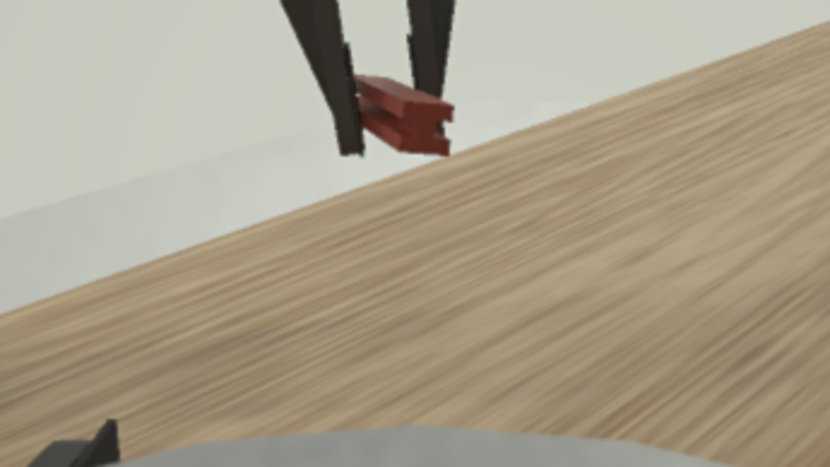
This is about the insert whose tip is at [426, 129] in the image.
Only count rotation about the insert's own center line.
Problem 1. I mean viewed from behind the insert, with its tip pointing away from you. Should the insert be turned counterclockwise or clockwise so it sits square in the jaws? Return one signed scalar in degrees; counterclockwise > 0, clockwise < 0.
-14

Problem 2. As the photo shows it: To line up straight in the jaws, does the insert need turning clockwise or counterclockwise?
counterclockwise

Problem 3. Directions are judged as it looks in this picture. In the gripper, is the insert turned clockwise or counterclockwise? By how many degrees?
clockwise, 14°

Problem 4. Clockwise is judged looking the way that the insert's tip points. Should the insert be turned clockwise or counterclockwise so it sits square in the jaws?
clockwise
